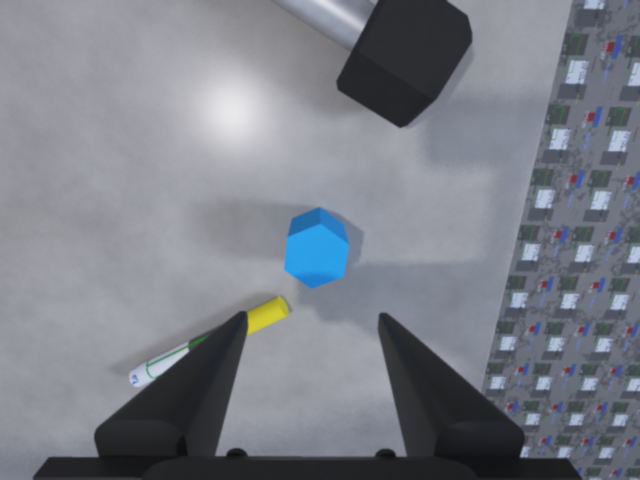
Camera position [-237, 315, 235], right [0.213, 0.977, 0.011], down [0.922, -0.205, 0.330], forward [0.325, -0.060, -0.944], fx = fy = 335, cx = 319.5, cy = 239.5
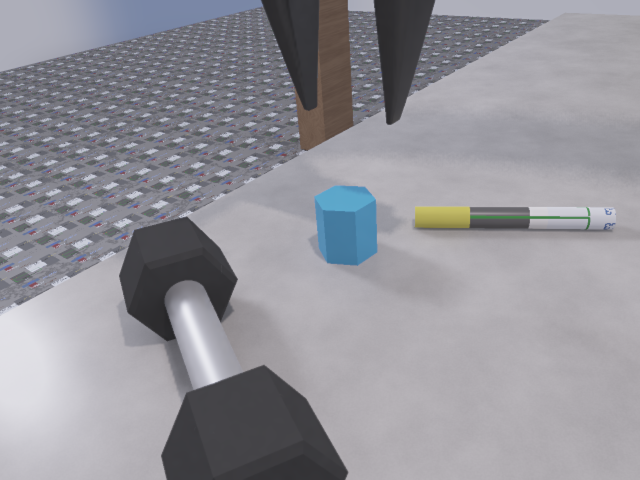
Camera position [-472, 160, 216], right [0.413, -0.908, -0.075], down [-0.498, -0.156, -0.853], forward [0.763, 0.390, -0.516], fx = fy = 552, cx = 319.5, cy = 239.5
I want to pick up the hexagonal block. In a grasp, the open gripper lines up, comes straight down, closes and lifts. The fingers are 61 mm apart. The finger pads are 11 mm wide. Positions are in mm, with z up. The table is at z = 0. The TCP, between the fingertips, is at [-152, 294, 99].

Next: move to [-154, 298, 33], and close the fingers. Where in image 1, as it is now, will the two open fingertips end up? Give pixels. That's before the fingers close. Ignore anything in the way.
[271, 259] and [365, 260]

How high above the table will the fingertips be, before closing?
33 mm

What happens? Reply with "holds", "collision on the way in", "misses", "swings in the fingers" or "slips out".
holds
